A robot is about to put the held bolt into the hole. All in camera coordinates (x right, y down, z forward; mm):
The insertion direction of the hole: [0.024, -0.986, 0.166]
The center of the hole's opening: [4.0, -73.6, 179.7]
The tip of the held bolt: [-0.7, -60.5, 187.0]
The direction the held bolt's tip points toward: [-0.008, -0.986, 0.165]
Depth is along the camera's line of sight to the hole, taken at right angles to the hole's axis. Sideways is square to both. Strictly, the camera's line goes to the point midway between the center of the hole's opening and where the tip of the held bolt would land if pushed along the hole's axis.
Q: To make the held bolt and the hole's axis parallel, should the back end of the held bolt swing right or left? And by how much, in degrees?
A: left, 2°
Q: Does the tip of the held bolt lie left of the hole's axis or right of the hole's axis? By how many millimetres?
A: left, 4.4 mm
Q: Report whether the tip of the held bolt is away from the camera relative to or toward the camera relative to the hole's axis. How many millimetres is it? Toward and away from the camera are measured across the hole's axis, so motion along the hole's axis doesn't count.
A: away, 9.4 mm
